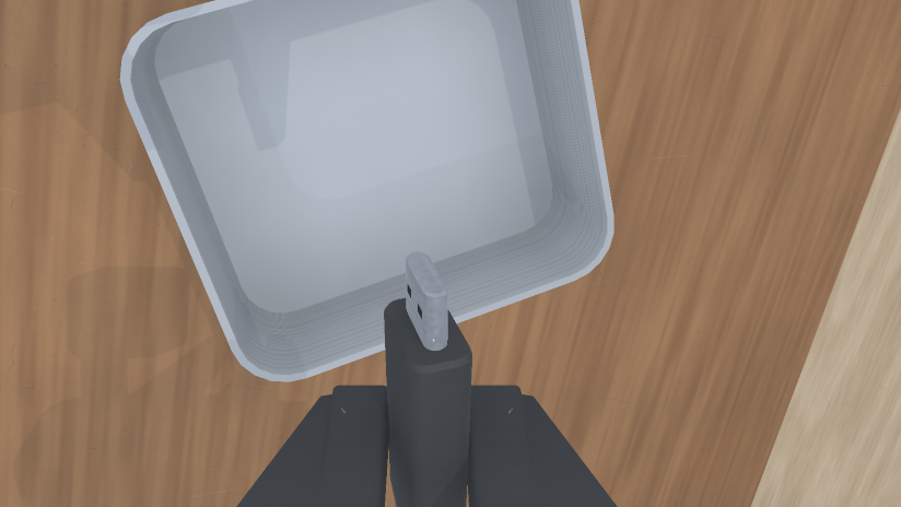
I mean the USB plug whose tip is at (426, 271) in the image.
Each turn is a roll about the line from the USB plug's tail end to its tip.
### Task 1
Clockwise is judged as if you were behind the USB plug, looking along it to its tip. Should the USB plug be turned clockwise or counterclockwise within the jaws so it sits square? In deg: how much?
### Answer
Counterclockwise, 17.8°
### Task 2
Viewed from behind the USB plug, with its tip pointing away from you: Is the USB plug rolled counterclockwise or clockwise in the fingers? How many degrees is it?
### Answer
Clockwise, 17.8°
